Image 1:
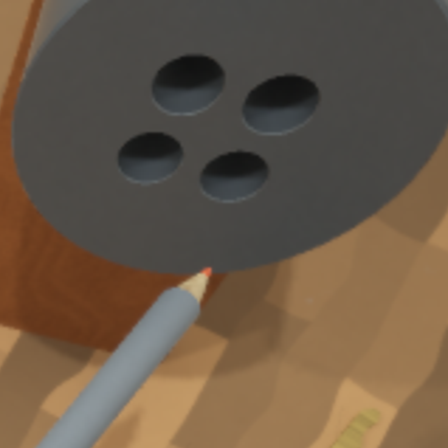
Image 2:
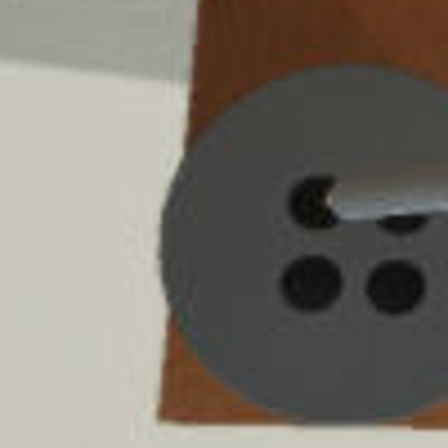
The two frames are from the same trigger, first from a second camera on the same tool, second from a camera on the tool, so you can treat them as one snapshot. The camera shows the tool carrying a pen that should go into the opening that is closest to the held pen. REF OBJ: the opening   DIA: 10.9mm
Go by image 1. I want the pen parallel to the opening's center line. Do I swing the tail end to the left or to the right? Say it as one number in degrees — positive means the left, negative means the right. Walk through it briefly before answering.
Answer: Leading end at [209, 269]
30 mm back along its center line: [111, 389]
If it were straight, that would be at [175, 421]
The difference has a component of 69.2 px to the left
At about 6.43 px/mm, that's 69.2 / 6.43 = 10.8 mm
Its tail end leans asin(10.8 / 30) = 21° that way, so its leading end points to the right
Answer: -21
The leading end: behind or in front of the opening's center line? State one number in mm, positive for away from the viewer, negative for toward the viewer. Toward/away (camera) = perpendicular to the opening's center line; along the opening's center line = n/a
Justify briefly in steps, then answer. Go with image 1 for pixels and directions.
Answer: Leading end at [209, 269], opening at [233, 177]
Gap along the axis ≈ 21.9 mm
Pushed straight in, it lands at [232, 165]
Its miss has a component of 12.8 px toward the viewer
Scale that way ≈ 4.65 px/mm
Offset = 12.8 / 4.65 = 2.8 mm
Answer: -2.8
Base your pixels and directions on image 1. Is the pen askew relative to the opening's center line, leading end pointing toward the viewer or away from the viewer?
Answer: away
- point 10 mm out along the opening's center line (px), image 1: [223, 224]
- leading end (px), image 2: [326, 200]
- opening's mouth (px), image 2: [318, 200]
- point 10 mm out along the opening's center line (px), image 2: [318, 194]
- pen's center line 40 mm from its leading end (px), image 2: [434, 187]
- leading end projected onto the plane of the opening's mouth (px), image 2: [325, 214]
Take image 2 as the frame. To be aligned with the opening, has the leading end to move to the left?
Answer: yes
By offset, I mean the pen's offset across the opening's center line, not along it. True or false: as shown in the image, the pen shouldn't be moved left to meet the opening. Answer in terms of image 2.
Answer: False
